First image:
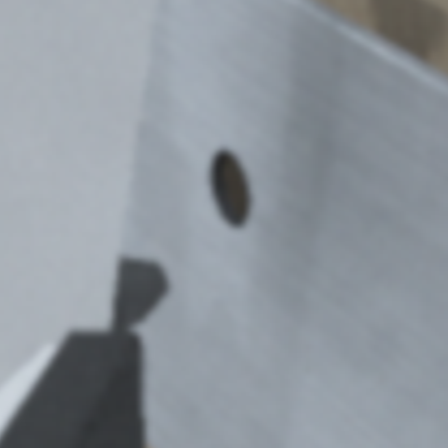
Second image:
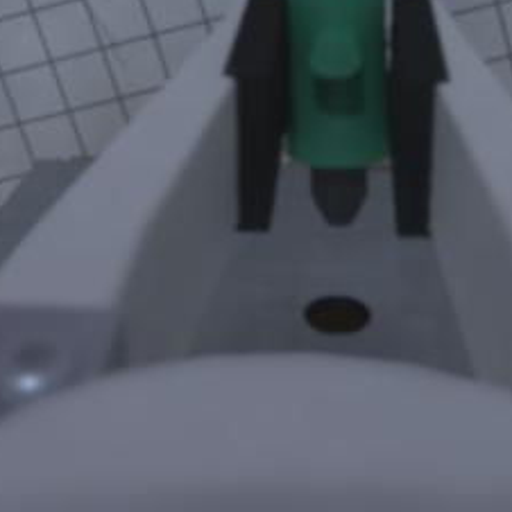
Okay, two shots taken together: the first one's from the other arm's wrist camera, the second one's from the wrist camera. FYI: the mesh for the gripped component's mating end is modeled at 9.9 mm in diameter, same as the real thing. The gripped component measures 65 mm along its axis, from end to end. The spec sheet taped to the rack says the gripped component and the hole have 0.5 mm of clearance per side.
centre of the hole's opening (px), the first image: (229, 188)
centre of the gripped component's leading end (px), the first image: (160, 278)
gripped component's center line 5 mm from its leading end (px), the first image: (128, 289)
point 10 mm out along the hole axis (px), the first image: (166, 202)
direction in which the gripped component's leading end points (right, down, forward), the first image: [0.81, -0.31, 0.50]
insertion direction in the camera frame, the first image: [0.82, -0.21, 0.53]
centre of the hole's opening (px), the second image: (337, 314)
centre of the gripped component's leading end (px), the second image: (339, 221)
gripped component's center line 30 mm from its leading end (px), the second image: (337, 52)
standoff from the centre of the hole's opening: 10.7 mm
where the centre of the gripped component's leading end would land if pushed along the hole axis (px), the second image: (339, 276)
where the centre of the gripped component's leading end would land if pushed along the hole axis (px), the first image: (227, 262)
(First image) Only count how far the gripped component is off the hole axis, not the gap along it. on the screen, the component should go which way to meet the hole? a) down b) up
b
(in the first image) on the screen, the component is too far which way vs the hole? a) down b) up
a
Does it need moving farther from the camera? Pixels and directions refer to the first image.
No.
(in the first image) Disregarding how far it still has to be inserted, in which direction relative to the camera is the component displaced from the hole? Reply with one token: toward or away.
away
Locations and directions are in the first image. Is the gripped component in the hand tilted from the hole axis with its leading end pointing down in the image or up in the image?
up
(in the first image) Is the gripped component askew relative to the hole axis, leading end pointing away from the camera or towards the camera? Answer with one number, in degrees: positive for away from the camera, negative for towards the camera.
-2
